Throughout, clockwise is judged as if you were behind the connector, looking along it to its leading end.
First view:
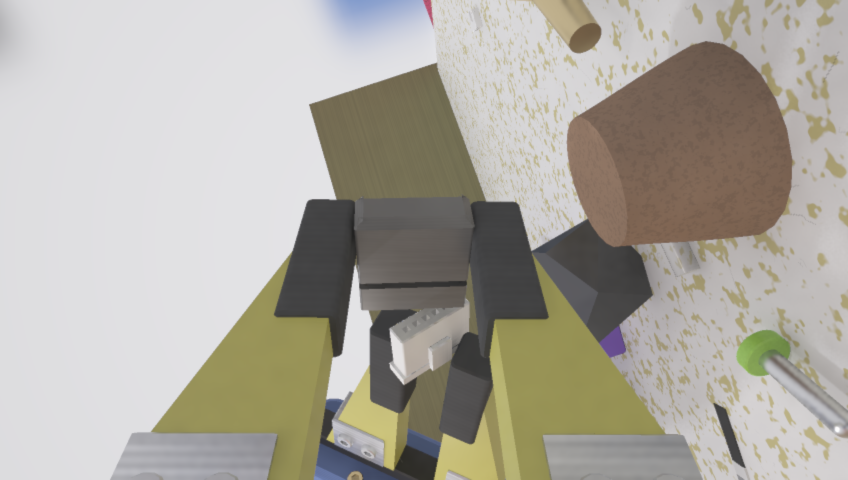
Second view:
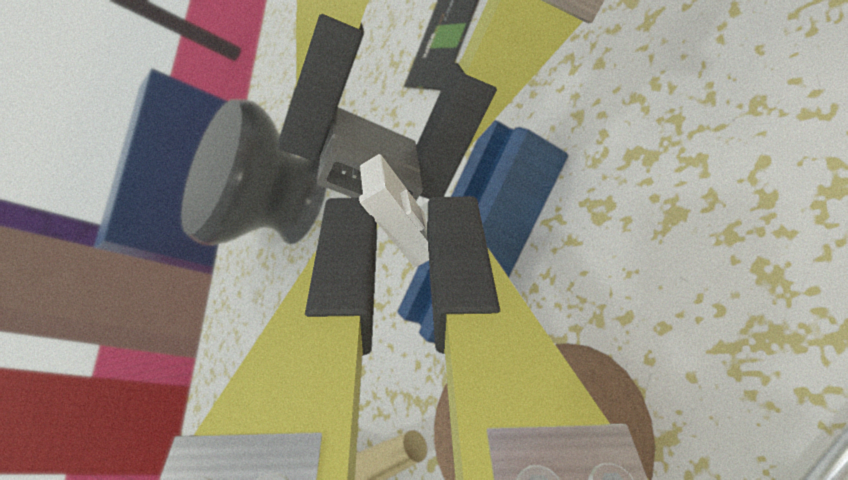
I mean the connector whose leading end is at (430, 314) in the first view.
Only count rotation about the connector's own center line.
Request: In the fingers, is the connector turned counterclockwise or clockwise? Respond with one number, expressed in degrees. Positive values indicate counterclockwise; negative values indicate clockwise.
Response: 30.9

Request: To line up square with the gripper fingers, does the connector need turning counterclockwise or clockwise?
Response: clockwise
